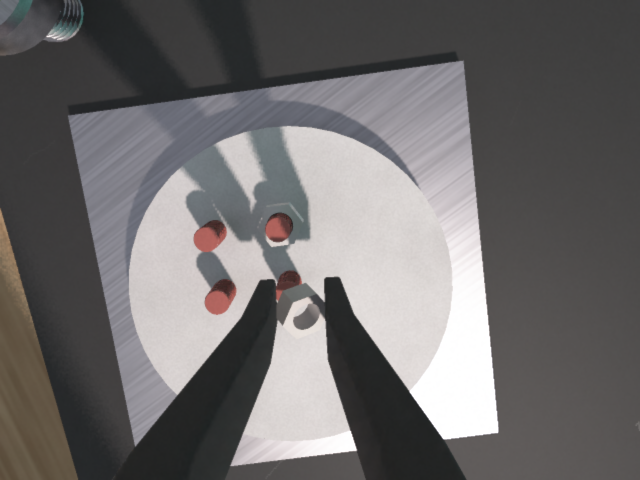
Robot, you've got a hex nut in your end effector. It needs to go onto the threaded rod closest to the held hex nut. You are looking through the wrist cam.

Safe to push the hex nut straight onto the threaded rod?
No. Swing the hex nut's tail end 33 degrees left and 12 degrees toward the camera, pivoting on its leading end. Shift the hex nut 3 mm left and 1 mm away from the camera. Then slide it straight on.
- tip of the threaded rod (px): [287, 293]
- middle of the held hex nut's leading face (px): [295, 304]
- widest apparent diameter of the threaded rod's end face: 25 px
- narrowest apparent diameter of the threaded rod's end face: 24 px
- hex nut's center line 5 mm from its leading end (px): [303, 313]
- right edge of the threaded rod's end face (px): [299, 296]
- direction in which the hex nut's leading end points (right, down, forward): [-0.49, -0.41, 0.76]
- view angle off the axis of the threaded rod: 15 degrees
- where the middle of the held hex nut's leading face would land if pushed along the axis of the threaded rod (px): [297, 292]
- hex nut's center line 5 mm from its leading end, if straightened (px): [294, 309]
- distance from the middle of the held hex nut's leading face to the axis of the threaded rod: 3 mm
